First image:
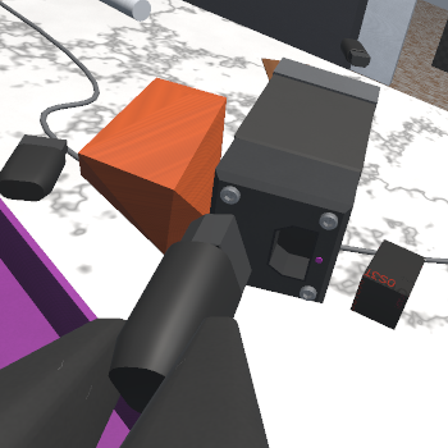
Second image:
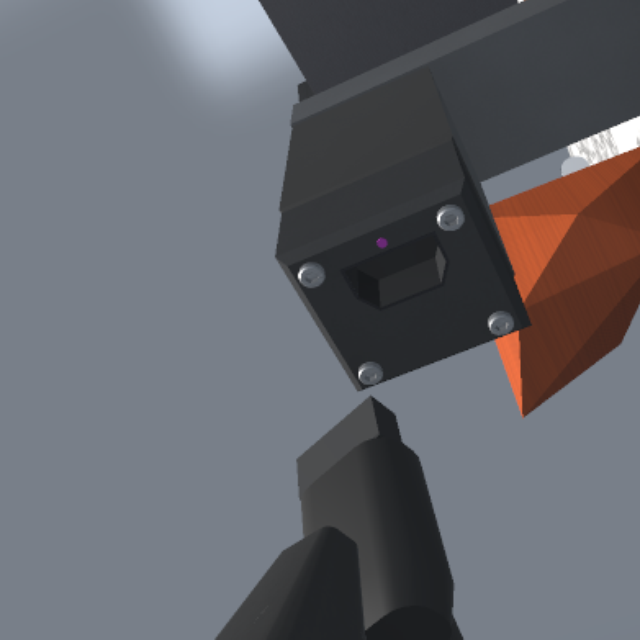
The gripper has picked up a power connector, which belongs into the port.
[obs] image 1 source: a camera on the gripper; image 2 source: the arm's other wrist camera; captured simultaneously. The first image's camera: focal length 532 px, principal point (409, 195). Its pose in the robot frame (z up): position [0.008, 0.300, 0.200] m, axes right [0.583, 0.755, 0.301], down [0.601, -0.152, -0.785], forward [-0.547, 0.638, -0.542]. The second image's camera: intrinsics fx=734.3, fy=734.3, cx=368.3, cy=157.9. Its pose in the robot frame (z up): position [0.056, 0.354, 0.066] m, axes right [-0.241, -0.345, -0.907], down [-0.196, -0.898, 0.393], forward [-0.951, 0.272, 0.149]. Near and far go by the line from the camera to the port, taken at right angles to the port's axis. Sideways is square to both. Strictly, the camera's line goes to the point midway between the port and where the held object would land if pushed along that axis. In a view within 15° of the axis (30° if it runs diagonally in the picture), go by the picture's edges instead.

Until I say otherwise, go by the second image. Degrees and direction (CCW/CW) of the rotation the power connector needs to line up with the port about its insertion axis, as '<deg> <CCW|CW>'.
18 CW

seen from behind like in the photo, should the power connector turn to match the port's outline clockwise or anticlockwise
clockwise

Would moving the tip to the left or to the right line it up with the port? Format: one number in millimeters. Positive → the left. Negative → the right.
-10.8

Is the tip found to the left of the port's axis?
Yes

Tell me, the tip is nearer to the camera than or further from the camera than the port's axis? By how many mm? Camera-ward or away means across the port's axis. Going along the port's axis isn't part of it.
Further, 20.9 mm

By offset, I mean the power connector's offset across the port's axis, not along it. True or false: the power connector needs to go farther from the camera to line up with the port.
False

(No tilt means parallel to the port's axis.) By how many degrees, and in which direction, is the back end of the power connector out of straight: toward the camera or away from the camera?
2°, toward the camera

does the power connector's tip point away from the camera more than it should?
yes
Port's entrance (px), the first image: (291, 252)
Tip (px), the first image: (221, 242)
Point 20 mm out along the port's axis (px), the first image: (275, 301)
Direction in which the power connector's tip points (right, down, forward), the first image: [0.07, -0.65, 0.76]
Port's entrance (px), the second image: (399, 274)
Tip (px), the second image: (353, 441)
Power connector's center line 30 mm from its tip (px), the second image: (379, 590)
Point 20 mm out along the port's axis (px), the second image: (407, 339)
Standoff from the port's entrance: 22.0 mm
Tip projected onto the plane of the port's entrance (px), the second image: (352, 361)
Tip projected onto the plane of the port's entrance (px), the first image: (247, 191)
